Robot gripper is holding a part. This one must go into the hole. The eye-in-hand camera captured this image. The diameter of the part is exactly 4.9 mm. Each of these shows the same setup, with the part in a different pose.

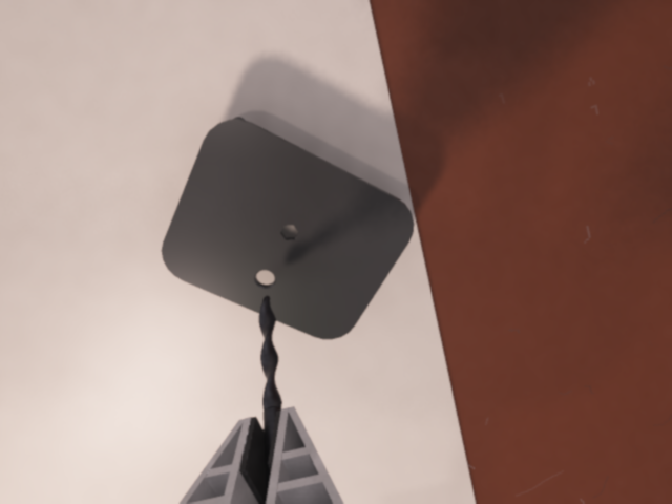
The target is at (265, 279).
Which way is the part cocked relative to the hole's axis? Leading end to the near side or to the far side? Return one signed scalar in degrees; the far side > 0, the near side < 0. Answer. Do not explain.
-20
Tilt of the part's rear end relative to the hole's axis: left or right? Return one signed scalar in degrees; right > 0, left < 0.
15
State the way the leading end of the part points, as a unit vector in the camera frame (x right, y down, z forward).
[-0.15, -0.74, 0.65]
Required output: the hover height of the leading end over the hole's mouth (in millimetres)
10

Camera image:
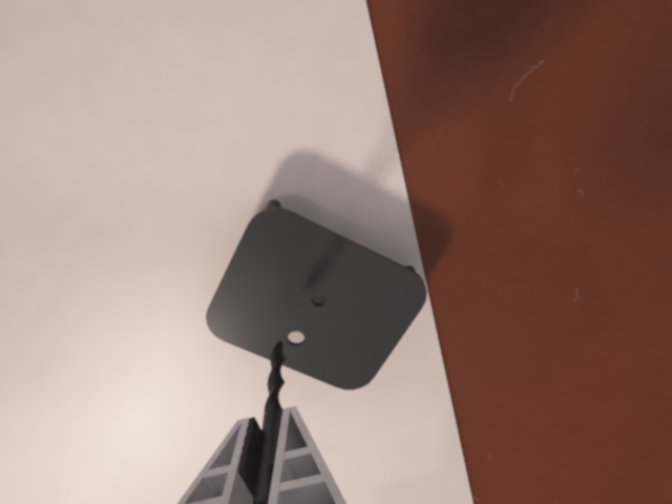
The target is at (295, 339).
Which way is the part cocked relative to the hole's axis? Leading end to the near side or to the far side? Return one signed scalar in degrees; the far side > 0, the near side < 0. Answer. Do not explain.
5
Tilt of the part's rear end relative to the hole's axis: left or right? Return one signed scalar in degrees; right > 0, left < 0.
2
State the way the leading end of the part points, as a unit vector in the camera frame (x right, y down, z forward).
[-0.07, -0.32, 0.95]
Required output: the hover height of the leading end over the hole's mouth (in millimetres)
14

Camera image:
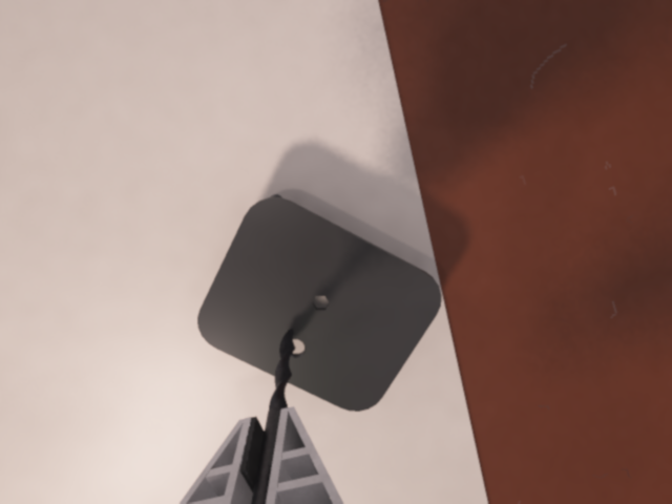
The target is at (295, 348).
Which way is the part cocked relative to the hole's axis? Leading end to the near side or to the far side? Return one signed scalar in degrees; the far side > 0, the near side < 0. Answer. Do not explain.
-8
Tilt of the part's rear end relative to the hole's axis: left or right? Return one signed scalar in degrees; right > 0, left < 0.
4
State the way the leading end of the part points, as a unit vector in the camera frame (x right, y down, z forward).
[0.00, -0.42, 0.91]
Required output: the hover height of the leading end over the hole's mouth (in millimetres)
0

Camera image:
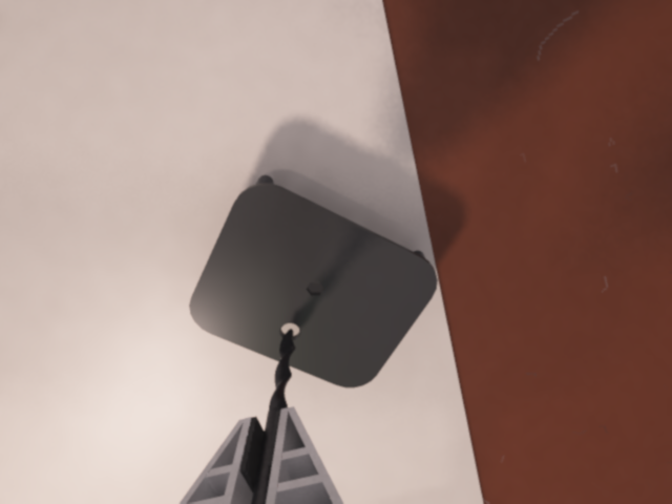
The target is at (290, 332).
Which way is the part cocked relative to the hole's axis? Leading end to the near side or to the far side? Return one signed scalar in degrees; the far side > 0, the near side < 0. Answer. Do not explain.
0
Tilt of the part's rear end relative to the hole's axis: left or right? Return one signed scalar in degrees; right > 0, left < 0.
0
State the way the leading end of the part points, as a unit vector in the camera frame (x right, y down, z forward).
[0.00, -0.42, 0.91]
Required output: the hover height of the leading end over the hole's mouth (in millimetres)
1

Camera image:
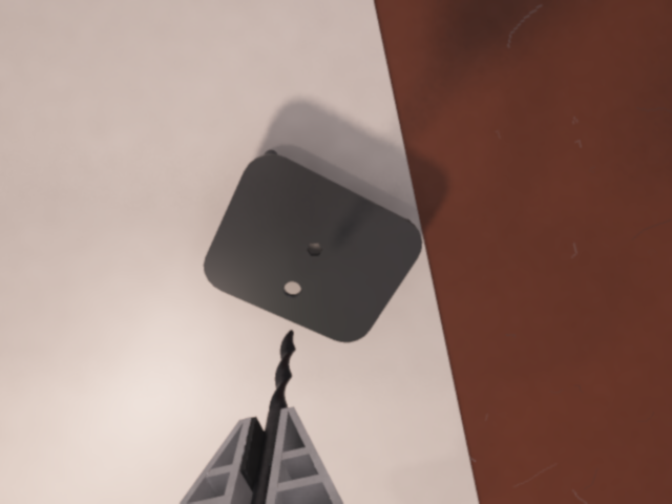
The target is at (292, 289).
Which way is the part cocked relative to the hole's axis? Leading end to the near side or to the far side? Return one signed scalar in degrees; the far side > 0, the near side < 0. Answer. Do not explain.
0
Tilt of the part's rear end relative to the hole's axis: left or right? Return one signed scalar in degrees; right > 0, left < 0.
0
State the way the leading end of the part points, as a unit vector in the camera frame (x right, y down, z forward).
[0.00, -0.41, 0.91]
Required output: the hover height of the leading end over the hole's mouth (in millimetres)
23

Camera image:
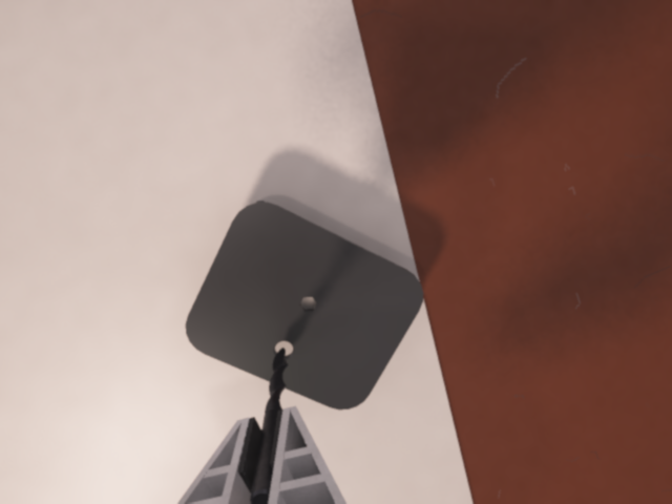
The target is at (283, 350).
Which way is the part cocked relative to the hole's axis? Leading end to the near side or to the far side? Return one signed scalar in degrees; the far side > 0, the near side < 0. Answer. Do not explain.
0
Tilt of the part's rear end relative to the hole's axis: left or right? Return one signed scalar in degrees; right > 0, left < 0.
0
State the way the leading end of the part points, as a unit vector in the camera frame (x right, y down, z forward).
[-0.05, -0.25, 0.97]
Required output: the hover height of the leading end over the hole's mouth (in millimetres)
2

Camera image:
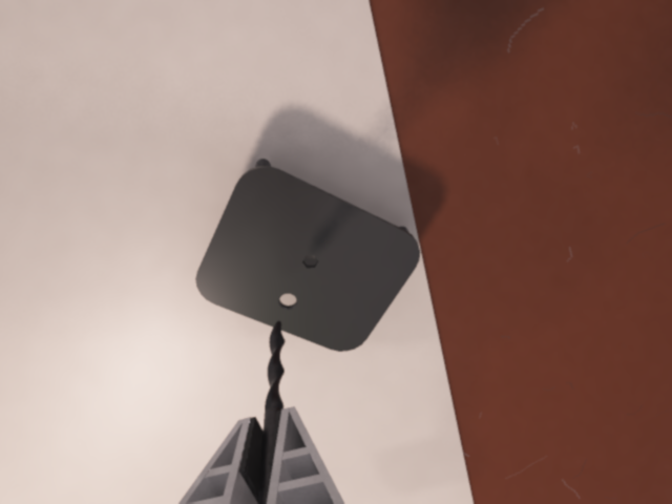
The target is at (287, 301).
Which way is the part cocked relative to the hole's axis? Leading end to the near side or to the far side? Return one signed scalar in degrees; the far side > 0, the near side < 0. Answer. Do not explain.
-2
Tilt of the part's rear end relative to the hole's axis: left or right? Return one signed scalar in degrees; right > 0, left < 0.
3
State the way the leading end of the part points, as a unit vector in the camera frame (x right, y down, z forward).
[-0.08, -0.50, 0.86]
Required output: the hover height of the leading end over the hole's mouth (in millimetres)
19

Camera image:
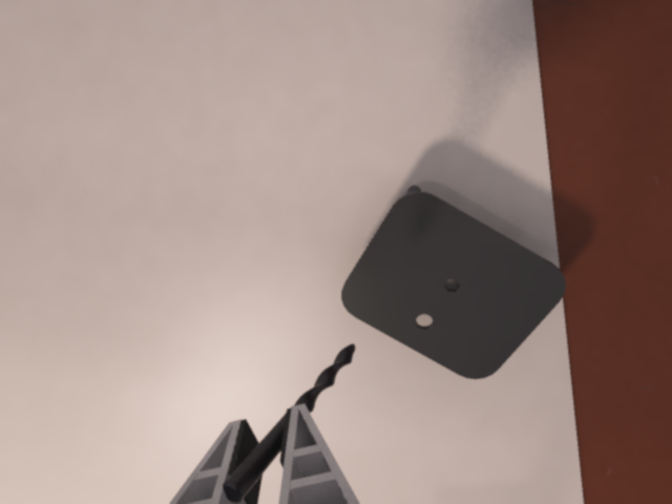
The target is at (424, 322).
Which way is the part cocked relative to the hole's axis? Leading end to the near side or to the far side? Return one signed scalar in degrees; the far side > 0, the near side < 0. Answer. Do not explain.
3
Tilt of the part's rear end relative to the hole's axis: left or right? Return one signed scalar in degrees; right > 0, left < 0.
-16
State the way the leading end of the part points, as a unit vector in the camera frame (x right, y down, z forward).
[0.43, -0.29, 0.86]
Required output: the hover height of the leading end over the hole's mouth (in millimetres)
29
